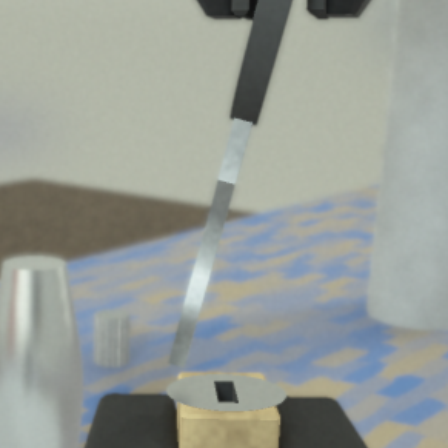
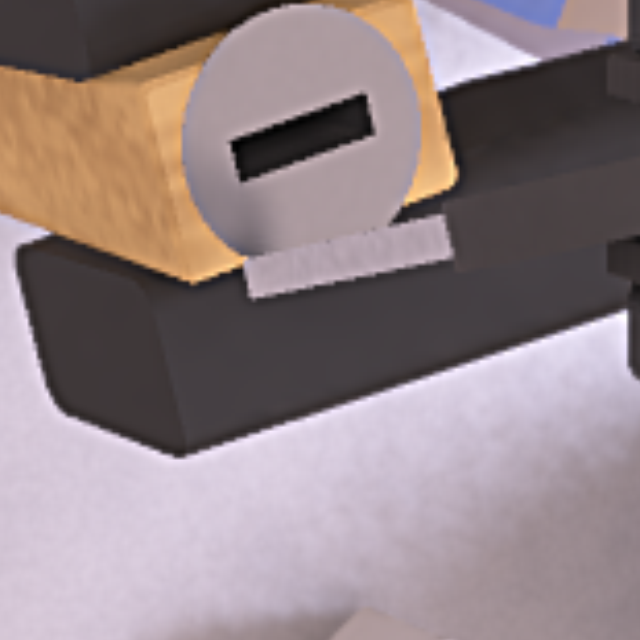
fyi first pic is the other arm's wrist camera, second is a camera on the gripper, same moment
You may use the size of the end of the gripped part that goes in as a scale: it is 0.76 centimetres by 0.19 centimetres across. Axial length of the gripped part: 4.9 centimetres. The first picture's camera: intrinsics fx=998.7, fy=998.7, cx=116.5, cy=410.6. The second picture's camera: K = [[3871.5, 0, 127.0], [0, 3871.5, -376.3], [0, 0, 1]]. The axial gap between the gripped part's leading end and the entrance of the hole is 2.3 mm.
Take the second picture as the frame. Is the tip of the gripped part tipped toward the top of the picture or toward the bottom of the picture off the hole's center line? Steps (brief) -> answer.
Tip at (287, 269)
30 mm back along its center line: (594, 203)
If it were straight, that would be at (589, 370)
The difference has a component of 162.5 px toward the top of the picture
At about 23.31 px/mm, that's 162.5 / 23.31 = 7.0 mm
Its back end leans asin(7.0 / 30) = 13° that way, so its tip points toward the bottom of the picture
Answer: down
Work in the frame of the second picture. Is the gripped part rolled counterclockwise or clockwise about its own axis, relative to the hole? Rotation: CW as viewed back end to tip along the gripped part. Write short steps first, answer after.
Across its tip, its midline runs from (282, 250) to (291, 288)
Matched to the hole, that would run from (280, 251) to (293, 288)
So it's rolled about 7° clockwise
Answer: clockwise
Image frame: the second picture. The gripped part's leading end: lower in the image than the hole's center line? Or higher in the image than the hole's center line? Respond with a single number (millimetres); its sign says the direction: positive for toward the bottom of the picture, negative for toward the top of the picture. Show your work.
Tip at (287, 269), hole at (302, 137)
Gap along the axis ≈ 2.3 mm
Pushed straight in, it lands at (267, 263)
Its miss has a component of 130.7 px toward the bottom of the picture
Scale that way ≈ 19.82 px/mm
Offset = 130.7 / 19.82 = 6.6 mm
Answer: 6.6
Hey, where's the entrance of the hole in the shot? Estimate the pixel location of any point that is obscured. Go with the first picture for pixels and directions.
(225, 392)
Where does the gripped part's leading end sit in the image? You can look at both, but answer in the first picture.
(177, 362)
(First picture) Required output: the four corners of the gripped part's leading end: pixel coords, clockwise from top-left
(170, 357), (186, 361), (184, 368), (167, 363)
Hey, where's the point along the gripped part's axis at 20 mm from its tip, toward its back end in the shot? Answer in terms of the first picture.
(223, 195)
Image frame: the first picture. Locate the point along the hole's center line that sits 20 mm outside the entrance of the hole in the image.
(234, 214)
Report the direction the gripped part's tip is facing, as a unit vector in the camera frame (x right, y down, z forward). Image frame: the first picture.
[-0.23, 0.88, 0.41]
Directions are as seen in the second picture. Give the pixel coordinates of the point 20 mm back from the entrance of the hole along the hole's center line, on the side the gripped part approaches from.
(492, 186)
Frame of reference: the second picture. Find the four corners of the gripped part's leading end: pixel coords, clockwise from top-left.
(262, 255), (302, 246), (311, 284), (271, 293)
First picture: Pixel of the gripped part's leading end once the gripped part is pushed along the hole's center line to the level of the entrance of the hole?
(176, 381)
